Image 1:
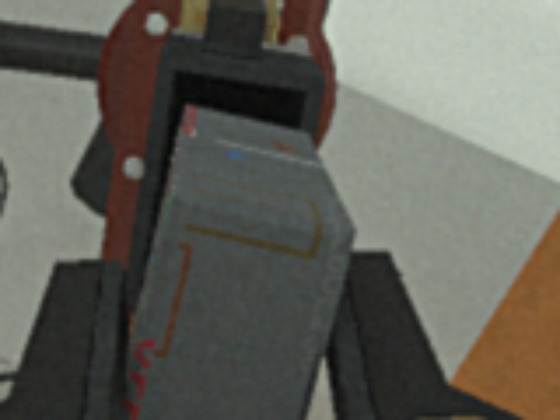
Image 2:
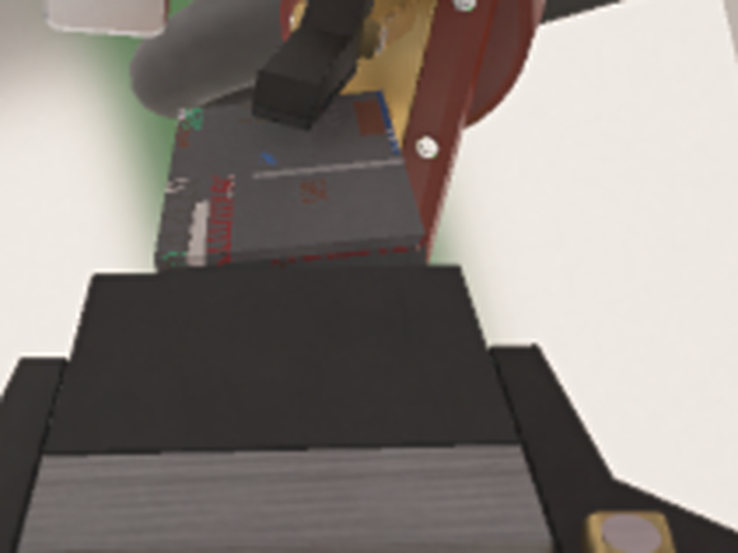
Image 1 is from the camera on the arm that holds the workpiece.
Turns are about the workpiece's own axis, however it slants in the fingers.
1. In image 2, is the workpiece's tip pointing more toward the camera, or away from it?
Toward

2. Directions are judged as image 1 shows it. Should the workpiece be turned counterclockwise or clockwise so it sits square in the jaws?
Counterclockwise

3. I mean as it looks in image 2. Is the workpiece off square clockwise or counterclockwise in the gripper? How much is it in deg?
Counterclockwise, 16°

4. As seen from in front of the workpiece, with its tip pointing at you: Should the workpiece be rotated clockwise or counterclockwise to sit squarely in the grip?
Clockwise

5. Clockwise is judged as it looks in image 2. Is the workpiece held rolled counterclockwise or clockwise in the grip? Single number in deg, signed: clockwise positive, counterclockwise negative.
-16
